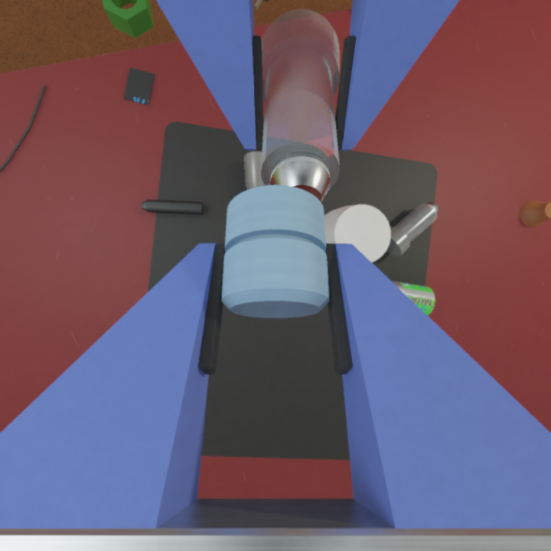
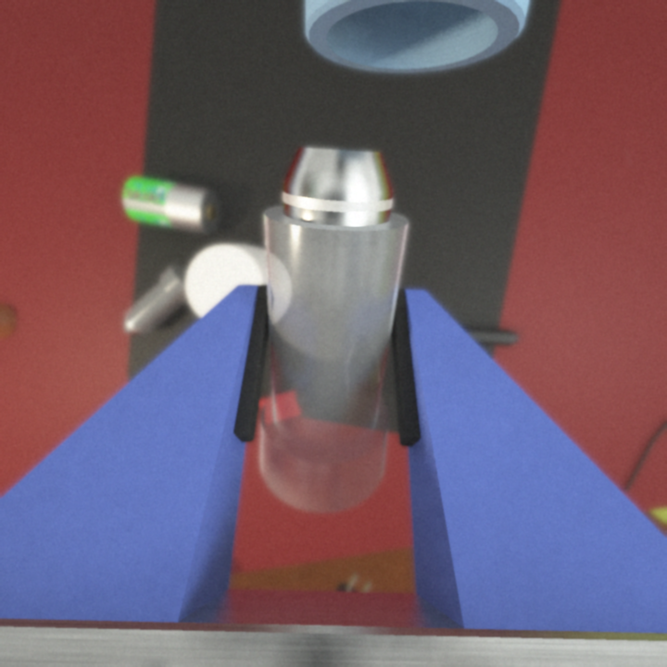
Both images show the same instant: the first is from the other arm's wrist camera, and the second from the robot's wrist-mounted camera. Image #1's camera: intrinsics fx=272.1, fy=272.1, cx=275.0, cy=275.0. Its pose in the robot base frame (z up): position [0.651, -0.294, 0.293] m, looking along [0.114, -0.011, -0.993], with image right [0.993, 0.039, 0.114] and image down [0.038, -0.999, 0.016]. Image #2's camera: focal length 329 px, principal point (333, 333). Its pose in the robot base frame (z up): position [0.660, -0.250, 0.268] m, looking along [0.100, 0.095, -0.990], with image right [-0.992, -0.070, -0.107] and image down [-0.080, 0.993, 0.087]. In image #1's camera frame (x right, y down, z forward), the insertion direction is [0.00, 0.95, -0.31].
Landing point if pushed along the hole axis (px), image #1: (301, 231)
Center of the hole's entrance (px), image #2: (408, 42)
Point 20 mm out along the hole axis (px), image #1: (275, 148)
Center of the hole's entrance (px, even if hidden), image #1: (275, 213)
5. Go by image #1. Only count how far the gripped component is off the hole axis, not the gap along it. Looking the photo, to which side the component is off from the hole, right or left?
Right
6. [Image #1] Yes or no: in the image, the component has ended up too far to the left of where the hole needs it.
No
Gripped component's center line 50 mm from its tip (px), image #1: (298, 88)
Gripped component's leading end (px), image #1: (300, 200)
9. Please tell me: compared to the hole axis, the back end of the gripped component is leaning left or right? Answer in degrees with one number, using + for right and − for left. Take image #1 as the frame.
+1
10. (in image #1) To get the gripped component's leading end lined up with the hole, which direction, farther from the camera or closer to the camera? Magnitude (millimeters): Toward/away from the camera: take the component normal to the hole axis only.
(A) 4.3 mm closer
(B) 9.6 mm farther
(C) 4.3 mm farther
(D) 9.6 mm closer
D
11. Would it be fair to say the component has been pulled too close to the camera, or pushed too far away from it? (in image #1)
pushed
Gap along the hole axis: 10.0 mm
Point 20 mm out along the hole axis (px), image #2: (390, 227)
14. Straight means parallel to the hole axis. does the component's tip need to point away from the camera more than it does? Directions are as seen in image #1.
yes
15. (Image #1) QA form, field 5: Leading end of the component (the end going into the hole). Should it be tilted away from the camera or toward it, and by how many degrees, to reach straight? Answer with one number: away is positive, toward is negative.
5°
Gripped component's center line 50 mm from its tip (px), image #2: (325, 403)
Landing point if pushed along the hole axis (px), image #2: (343, 66)
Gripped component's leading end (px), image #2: (340, 149)
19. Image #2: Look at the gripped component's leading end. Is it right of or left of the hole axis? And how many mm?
Left, 7.8 mm
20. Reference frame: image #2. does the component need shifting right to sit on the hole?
yes
